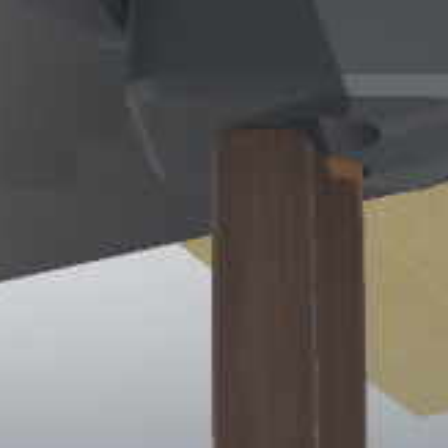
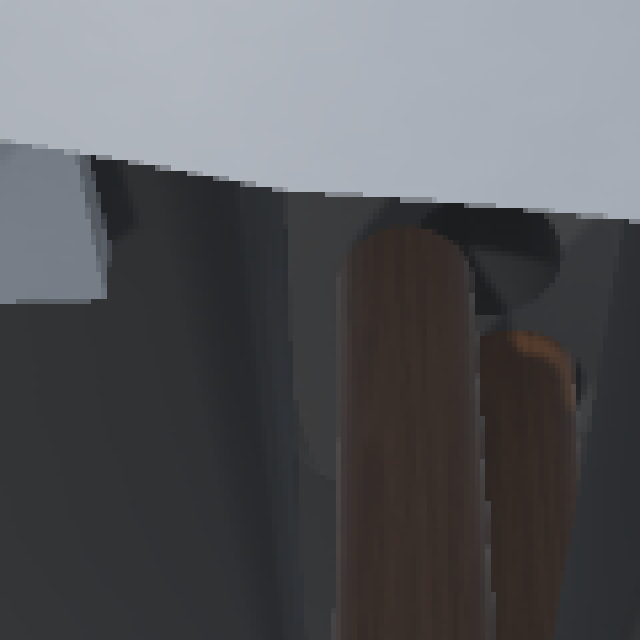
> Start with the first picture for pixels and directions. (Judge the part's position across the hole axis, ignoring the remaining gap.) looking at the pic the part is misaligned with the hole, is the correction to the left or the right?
to the right
